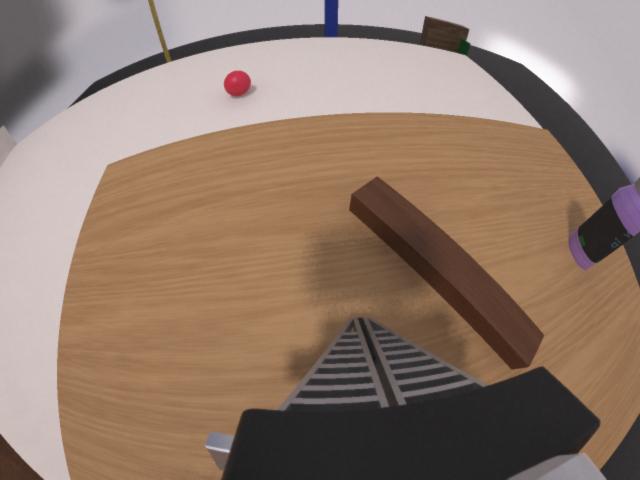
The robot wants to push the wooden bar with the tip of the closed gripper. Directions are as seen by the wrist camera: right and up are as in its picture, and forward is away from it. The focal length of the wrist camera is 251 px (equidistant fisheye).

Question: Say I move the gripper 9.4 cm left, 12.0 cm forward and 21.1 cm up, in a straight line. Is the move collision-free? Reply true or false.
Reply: true

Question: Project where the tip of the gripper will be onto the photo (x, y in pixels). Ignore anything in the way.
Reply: (255, 91)

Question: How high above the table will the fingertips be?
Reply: 1.1 cm
